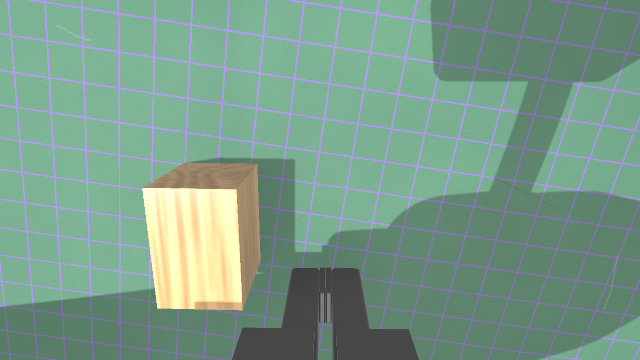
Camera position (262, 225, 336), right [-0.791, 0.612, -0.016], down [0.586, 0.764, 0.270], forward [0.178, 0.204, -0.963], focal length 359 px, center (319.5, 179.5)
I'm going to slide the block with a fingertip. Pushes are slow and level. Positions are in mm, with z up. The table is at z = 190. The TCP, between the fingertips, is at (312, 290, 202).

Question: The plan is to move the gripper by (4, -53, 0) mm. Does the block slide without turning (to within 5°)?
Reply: No.
